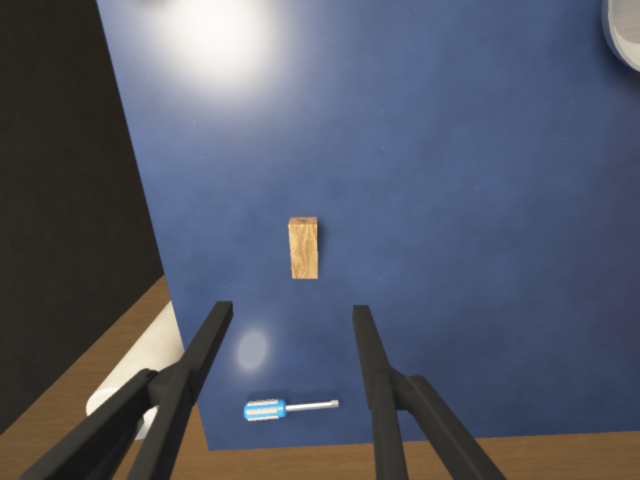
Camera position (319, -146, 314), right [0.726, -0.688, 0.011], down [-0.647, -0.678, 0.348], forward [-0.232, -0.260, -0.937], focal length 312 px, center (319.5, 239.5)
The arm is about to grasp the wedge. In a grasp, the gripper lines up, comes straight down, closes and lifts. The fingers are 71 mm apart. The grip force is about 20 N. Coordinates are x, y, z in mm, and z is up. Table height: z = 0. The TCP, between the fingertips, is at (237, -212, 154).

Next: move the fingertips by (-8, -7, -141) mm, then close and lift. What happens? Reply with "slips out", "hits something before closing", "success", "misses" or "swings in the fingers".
success

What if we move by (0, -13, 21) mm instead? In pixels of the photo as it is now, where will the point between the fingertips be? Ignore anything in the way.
(307, 348)

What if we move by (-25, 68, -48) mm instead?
(204, 233)

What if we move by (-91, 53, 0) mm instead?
(128, 346)

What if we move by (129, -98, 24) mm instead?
(605, 306)

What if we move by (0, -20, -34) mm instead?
(316, 301)

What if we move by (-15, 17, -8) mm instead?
(256, 300)

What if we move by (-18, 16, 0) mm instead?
(253, 311)

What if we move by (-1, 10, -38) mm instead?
(285, 272)
